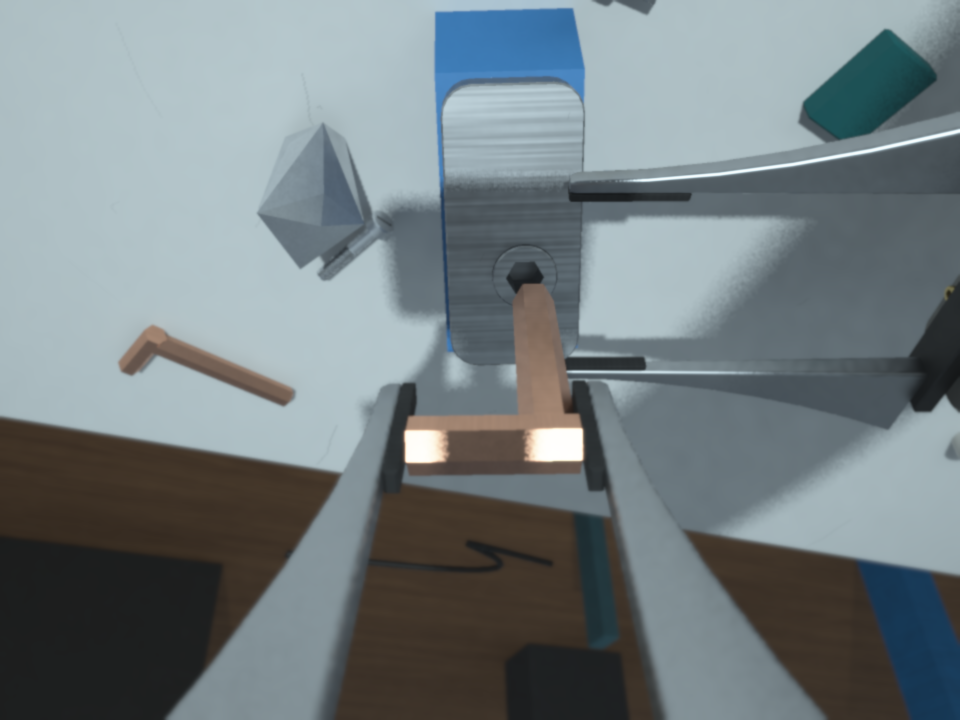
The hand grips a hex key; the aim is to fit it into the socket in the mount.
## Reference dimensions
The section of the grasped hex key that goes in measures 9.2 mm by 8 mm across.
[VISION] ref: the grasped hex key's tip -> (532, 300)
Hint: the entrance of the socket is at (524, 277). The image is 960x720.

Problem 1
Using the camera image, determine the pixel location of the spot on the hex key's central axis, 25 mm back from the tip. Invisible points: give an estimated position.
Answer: (538, 345)
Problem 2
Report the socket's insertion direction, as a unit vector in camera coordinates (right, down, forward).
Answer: [-0.02, -0.42, 0.91]
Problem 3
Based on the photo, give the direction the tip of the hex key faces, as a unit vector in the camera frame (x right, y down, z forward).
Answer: [0.02, -0.42, 0.91]
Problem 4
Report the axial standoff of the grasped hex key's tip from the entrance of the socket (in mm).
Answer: 29.8
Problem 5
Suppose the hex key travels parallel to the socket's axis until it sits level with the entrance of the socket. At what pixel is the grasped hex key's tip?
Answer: (523, 258)
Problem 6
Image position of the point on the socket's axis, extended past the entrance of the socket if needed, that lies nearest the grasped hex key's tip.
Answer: (534, 321)
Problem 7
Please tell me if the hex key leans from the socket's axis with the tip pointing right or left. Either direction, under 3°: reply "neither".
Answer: neither
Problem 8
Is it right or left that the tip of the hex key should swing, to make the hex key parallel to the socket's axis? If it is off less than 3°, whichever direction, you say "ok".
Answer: ok
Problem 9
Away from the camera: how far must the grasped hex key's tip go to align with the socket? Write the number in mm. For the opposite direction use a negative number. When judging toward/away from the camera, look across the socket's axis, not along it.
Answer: 5.1
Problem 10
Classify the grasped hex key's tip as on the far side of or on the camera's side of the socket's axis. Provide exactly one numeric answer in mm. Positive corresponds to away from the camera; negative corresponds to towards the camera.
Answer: -5.1
